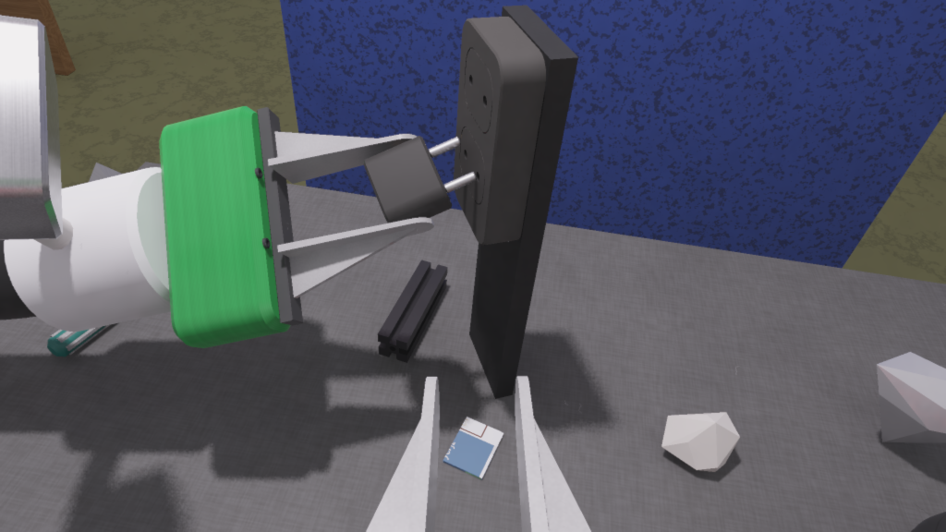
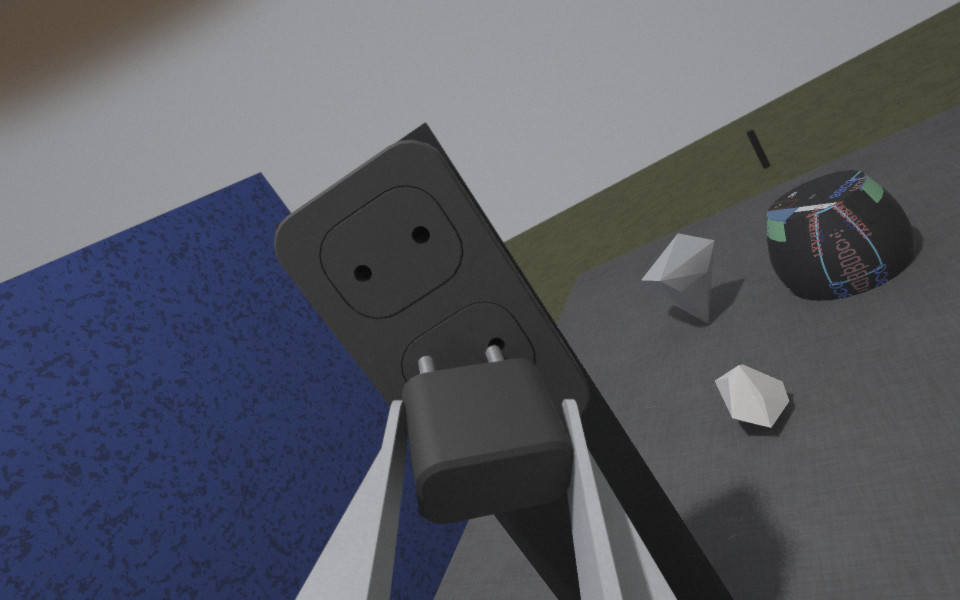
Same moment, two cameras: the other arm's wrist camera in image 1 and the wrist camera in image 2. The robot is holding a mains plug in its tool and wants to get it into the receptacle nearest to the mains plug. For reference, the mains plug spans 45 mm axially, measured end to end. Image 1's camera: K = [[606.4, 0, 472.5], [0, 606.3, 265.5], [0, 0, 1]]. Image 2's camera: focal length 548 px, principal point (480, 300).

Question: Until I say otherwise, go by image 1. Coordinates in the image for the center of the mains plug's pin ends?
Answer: (467, 158)
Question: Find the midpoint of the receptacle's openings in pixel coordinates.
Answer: (471, 165)
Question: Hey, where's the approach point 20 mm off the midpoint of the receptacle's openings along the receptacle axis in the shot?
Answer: (430, 170)
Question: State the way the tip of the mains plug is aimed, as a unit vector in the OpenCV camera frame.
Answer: [0.92, -0.40, -0.02]
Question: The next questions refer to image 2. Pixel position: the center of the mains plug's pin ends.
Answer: (459, 355)
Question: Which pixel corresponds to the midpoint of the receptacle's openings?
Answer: (468, 363)
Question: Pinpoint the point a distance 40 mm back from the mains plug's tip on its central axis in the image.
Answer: (493, 470)
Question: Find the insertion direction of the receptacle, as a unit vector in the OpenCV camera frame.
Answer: [-0.04, -0.26, 0.96]
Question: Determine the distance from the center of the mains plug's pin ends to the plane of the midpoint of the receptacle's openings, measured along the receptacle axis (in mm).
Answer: 2 mm
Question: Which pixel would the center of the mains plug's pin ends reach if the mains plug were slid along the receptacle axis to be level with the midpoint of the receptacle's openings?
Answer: (459, 352)
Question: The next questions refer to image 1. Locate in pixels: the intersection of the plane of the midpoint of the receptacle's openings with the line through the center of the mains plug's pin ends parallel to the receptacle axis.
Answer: (472, 157)
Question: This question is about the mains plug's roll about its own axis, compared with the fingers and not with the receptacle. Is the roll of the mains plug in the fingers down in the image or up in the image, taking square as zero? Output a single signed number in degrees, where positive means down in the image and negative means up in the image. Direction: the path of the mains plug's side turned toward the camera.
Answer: 0
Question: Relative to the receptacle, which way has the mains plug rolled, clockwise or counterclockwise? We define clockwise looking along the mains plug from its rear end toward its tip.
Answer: Clockwise
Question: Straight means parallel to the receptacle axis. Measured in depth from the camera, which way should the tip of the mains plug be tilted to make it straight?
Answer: Away from the camera
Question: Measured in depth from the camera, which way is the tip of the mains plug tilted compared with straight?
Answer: Toward the camera
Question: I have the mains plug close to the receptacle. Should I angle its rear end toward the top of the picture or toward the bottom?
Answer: Top
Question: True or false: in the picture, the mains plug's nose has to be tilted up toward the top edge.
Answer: False
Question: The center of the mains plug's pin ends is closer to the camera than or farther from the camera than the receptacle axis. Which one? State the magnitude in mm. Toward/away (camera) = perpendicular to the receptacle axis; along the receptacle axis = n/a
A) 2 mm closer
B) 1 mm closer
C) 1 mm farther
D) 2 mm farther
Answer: A
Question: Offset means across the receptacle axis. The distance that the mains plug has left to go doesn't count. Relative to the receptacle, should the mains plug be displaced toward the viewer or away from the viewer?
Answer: Away from the viewer
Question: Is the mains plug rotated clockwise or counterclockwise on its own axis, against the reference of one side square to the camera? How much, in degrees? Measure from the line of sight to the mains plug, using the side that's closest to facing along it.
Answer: Counterclockwise, 23°
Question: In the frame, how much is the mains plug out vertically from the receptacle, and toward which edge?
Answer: 4 mm, toward the top edge
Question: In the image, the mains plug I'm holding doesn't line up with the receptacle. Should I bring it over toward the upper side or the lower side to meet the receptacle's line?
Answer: lower
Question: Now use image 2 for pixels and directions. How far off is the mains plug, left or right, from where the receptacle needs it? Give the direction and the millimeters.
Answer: 2 mm left
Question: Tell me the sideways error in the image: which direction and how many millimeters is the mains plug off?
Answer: Left, 2 mm
